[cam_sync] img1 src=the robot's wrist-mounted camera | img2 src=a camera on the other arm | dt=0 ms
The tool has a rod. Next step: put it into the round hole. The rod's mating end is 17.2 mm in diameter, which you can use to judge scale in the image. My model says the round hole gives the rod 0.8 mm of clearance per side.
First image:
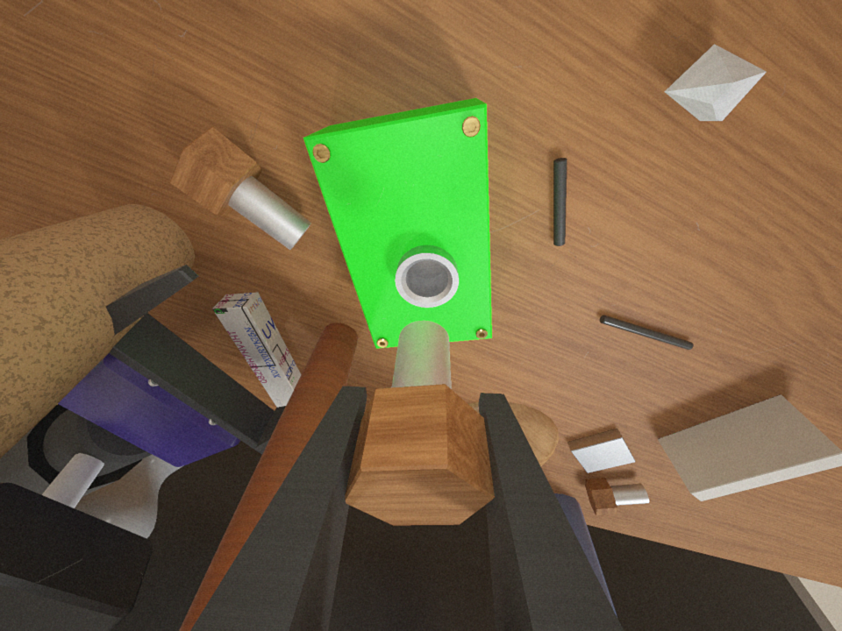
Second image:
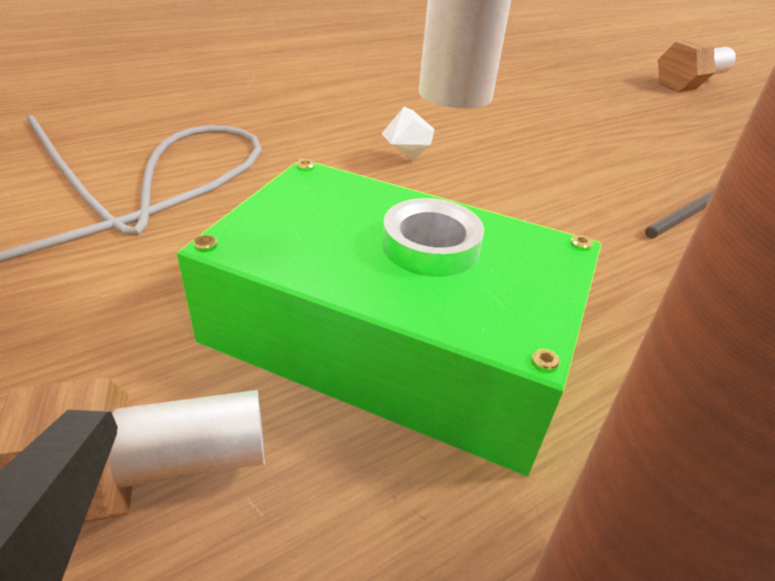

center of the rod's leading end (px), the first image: (424, 339)
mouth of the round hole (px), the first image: (426, 282)
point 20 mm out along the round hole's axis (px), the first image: (425, 309)
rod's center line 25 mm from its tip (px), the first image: (420, 400)
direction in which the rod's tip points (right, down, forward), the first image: [0.04, -0.62, 0.79]
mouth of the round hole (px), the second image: (433, 224)
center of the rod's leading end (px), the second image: (455, 94)
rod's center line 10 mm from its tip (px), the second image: (461, 49)
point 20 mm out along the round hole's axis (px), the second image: (443, 157)
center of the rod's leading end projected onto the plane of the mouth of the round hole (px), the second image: (436, 225)
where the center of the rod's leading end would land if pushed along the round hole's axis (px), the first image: (426, 283)
